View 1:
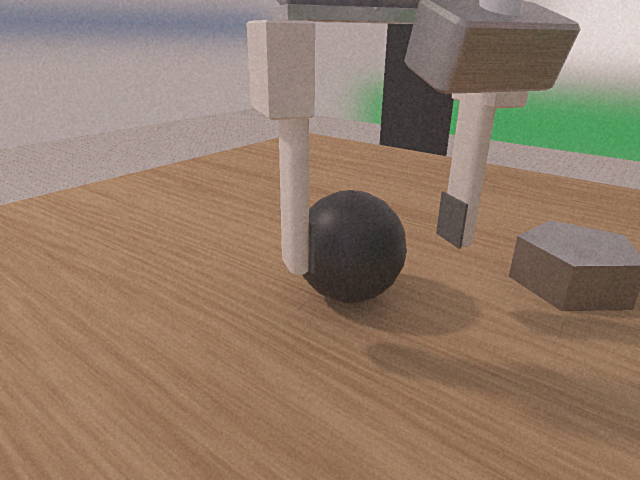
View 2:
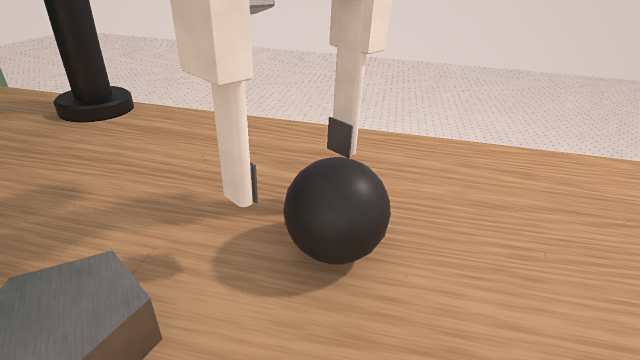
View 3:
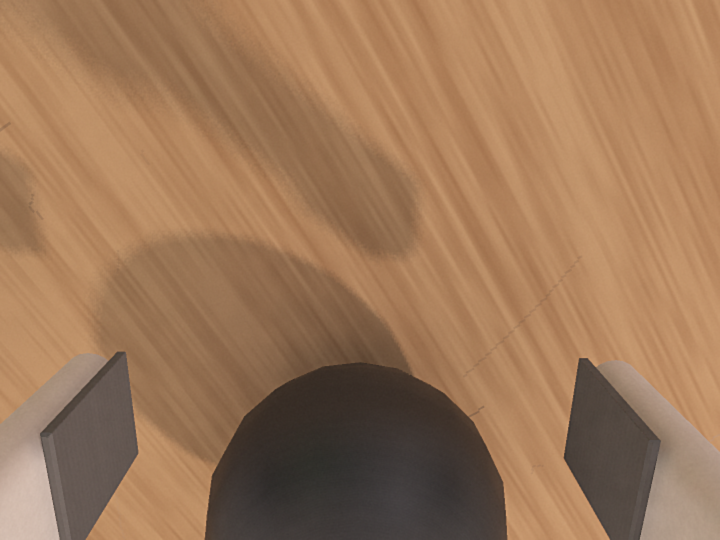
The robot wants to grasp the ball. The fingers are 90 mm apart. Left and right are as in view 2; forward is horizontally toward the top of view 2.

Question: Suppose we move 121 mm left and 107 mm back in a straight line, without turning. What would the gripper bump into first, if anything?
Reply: The ball
